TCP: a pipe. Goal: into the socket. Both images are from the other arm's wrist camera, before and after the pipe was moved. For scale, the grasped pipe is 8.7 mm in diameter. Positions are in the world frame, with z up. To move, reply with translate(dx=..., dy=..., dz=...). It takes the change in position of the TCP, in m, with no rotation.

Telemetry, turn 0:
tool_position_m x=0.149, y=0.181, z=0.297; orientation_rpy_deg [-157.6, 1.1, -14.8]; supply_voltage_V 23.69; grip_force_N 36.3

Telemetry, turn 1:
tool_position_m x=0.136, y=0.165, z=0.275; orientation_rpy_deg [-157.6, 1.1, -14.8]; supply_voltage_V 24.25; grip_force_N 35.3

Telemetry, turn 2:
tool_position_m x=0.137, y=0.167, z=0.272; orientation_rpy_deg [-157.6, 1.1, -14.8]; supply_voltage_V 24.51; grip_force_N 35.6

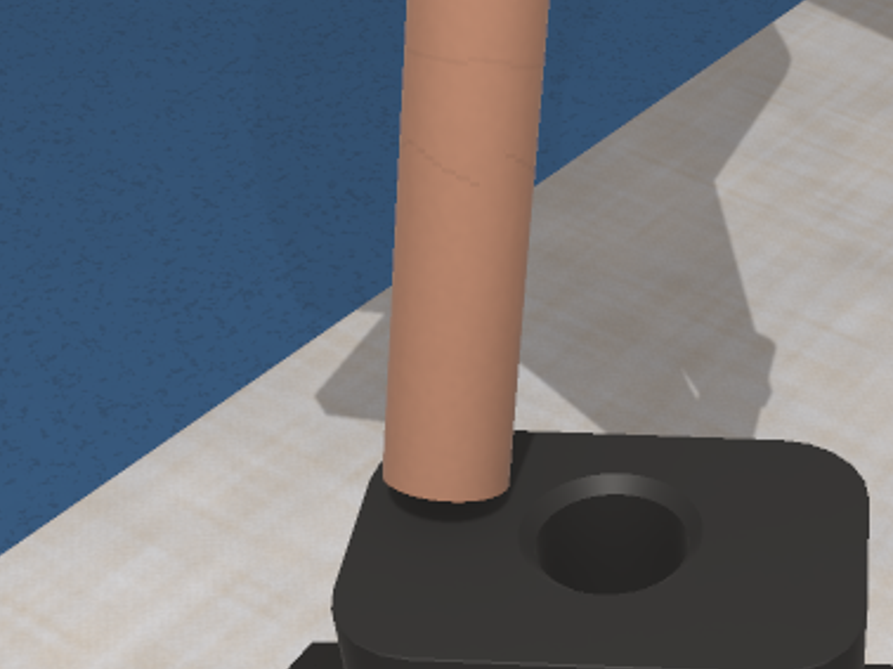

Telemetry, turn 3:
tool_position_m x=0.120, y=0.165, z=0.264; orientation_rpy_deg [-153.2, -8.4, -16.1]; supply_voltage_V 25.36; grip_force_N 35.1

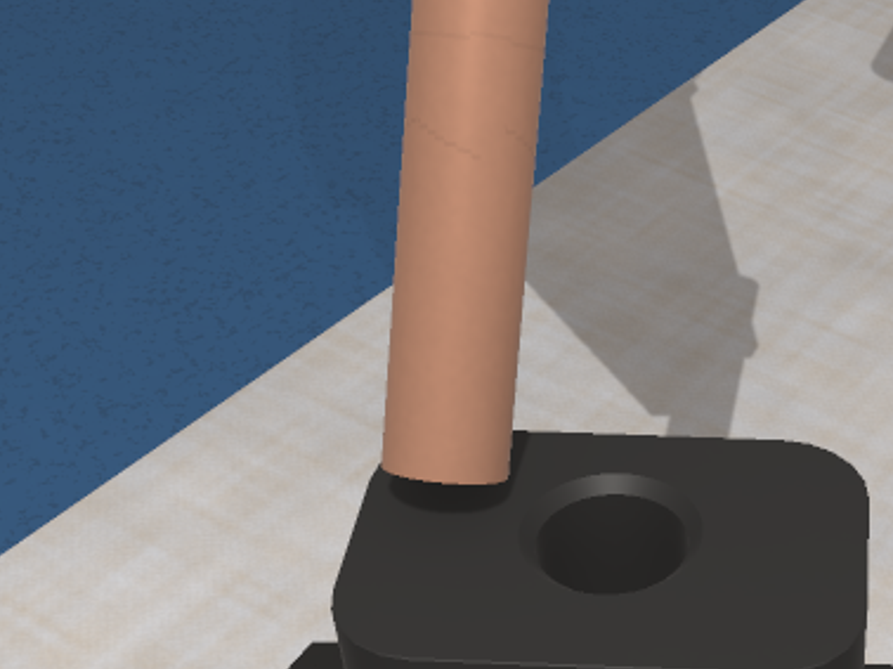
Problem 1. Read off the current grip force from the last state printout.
35.1 N

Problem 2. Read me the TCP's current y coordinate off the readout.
0.165 m
